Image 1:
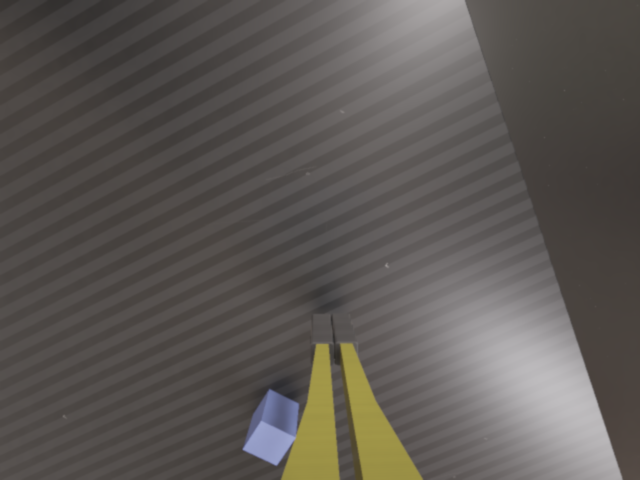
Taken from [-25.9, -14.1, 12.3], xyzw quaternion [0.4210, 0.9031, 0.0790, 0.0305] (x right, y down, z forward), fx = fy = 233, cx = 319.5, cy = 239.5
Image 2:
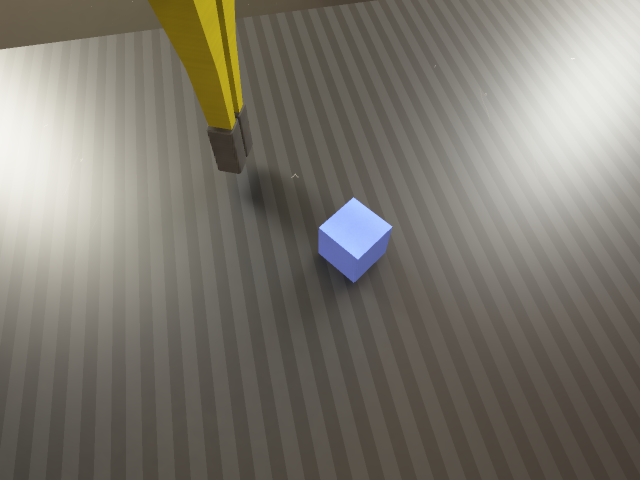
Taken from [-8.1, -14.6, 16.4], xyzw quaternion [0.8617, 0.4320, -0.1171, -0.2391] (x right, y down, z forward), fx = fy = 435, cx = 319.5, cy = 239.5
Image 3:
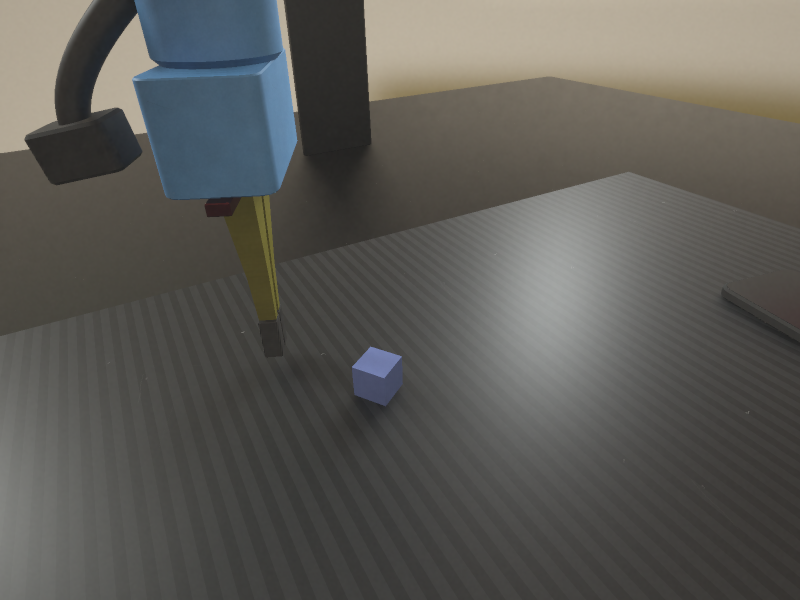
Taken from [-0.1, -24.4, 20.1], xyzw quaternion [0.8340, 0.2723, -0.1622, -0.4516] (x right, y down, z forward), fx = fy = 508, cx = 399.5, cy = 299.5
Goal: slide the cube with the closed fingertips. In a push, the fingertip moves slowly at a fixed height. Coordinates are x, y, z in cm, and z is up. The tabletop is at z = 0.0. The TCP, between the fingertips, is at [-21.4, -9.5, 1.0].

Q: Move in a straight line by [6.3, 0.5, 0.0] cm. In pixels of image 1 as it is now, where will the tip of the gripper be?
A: [265, 407]

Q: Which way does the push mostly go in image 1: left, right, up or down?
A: down

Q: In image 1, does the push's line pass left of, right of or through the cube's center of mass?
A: Left of it

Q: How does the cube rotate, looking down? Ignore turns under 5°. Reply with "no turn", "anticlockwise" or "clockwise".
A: anticlockwise
